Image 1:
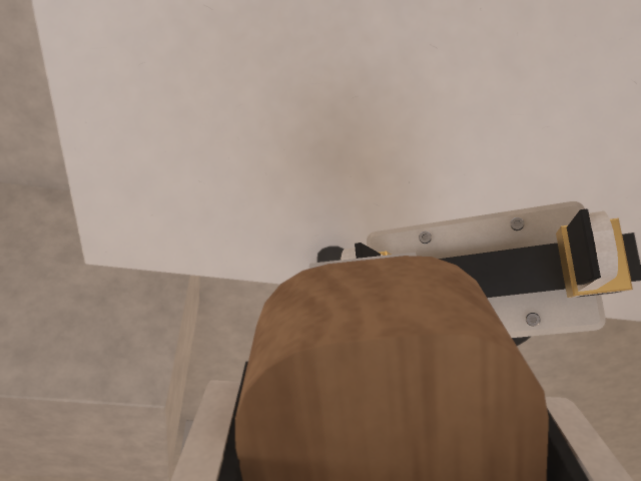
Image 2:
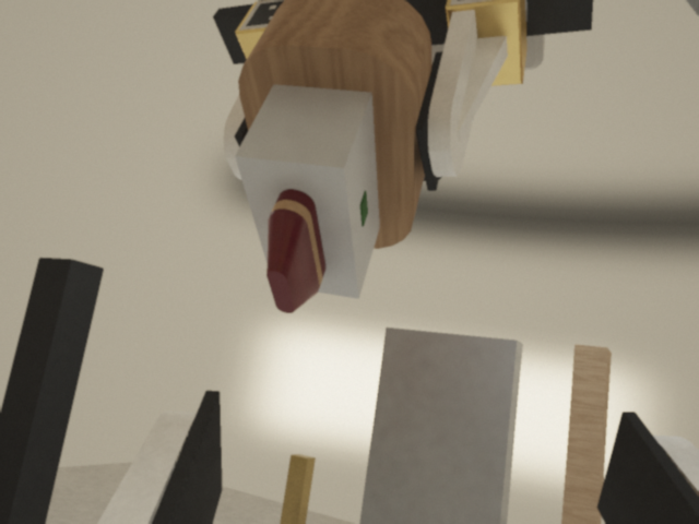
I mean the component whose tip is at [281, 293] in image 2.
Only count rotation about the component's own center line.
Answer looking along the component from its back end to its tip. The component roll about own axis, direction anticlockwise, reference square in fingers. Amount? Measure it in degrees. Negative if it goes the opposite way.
10
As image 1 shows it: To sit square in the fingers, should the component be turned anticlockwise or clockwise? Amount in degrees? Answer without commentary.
10° clockwise
